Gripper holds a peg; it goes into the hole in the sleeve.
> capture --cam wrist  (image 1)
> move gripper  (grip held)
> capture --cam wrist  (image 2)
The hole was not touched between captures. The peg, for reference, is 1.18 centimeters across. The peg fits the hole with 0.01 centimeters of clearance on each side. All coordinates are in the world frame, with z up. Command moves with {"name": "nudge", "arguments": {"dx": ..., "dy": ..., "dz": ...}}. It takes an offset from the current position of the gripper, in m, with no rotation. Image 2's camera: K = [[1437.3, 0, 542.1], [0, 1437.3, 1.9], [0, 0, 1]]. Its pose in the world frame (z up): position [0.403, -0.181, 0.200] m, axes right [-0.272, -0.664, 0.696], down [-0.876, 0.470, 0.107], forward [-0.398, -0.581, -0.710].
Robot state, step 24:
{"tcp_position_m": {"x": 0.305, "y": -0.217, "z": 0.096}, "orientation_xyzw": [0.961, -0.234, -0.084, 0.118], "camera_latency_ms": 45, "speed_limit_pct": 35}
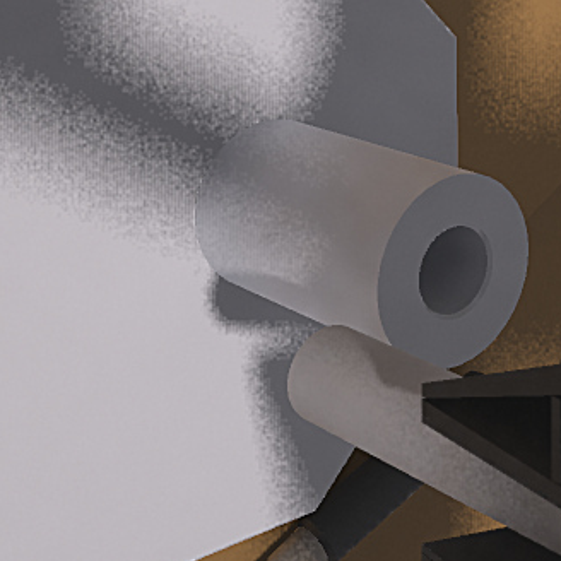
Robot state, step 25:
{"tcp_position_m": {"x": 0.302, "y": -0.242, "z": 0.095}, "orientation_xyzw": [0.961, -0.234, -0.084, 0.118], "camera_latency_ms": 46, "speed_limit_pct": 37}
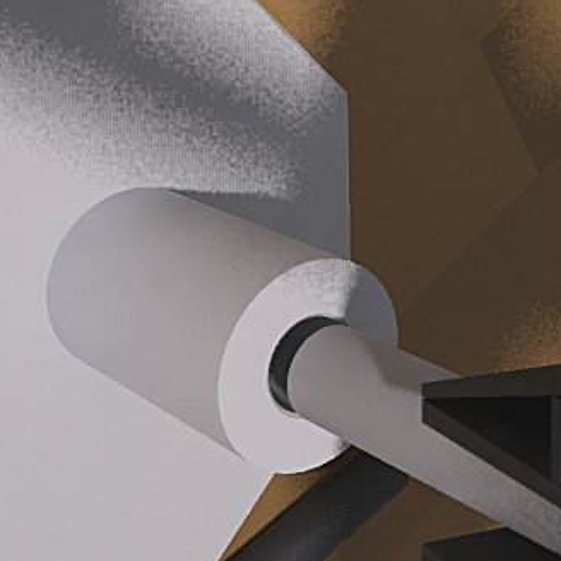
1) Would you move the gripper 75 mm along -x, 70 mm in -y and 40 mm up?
{"name": "nudge", "arguments": {"dx": -0.075, "dy": -0.070, "dz": 0.040}}
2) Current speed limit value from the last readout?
37%
